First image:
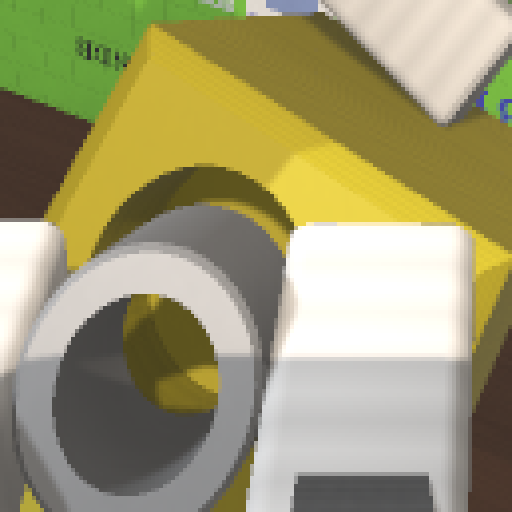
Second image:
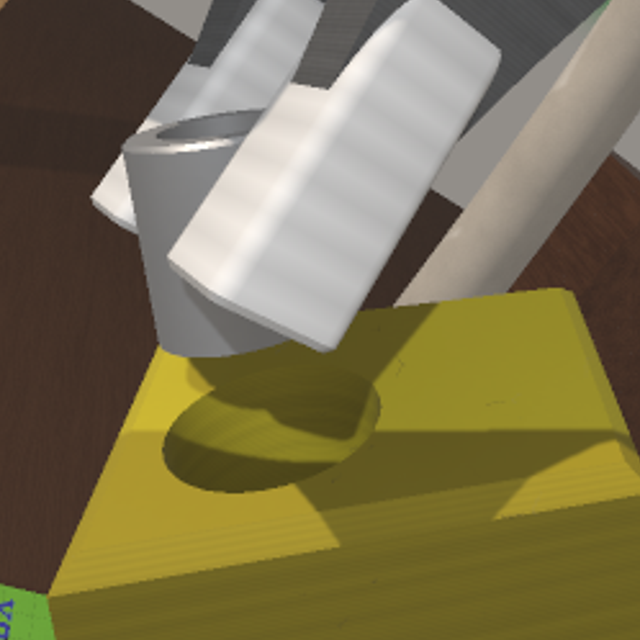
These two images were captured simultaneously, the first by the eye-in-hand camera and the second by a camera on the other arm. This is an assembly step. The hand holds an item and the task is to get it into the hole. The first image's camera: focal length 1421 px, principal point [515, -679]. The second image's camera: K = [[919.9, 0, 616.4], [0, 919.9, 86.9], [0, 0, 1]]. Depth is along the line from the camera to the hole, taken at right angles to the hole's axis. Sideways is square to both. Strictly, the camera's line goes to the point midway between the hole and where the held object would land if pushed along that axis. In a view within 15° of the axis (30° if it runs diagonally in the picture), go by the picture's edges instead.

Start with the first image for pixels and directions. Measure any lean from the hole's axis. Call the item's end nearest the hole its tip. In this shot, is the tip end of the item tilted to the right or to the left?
It's tilted to the left.
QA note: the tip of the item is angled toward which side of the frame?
Left
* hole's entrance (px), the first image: [194, 302]
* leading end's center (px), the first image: [193, 328]
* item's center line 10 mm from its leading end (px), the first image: [157, 368]
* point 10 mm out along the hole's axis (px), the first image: [140, 334]
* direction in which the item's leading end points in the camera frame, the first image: [-0.01, 0.43, 0.90]
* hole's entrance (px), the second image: [275, 422]
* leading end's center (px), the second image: [252, 318]
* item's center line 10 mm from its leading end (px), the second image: [230, 192]
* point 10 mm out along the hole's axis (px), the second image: [261, 305]
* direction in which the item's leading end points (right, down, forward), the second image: [0.09, 0.98, 0.17]
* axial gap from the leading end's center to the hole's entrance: 8 mm
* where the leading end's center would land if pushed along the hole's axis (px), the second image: [263, 406]
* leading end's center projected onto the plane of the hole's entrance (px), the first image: [231, 303]
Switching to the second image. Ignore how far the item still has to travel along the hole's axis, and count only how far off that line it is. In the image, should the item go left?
No
